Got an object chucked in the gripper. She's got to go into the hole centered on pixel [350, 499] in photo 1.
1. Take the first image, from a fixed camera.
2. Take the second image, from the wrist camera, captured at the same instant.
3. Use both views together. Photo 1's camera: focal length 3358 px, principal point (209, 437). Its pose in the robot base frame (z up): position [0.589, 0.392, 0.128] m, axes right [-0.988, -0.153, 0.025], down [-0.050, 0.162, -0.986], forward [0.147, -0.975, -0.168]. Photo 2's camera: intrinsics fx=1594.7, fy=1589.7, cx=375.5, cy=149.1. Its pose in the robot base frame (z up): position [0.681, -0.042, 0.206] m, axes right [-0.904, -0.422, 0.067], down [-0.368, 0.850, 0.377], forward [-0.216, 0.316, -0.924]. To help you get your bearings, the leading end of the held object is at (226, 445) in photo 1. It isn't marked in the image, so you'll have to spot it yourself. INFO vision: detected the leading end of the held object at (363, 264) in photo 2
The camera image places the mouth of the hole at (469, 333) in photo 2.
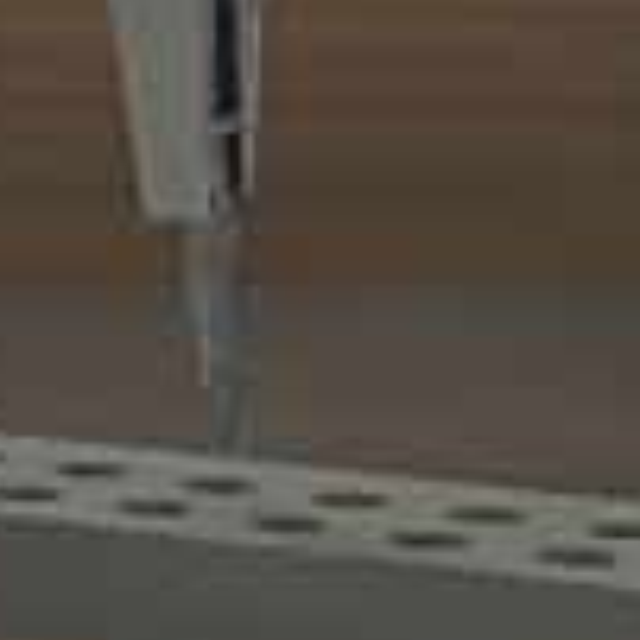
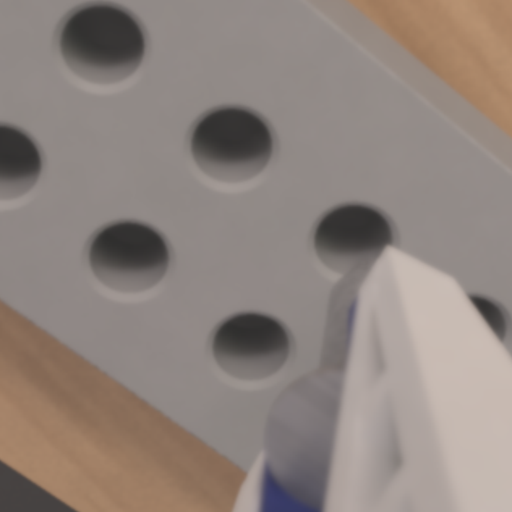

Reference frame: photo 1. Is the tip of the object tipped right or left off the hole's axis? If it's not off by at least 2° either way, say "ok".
Right
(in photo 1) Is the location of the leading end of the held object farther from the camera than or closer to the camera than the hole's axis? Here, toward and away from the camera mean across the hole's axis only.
Farther
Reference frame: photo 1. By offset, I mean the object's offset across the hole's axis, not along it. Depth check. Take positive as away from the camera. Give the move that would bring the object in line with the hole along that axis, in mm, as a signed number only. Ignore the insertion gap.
-6.8
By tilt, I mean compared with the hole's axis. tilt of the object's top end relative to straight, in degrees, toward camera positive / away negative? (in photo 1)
-2°
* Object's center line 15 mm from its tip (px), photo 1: (214, 314)
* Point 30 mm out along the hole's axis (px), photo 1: (359, 233)
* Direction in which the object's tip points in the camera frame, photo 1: [0.09, 0.99, 0.13]
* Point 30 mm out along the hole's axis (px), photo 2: (509, 496)
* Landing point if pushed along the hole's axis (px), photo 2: (361, 245)
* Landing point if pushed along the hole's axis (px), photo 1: (225, 485)
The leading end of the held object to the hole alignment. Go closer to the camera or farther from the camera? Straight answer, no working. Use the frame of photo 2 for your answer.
Farther
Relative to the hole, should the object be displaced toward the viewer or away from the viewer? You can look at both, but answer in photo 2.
Away from the viewer
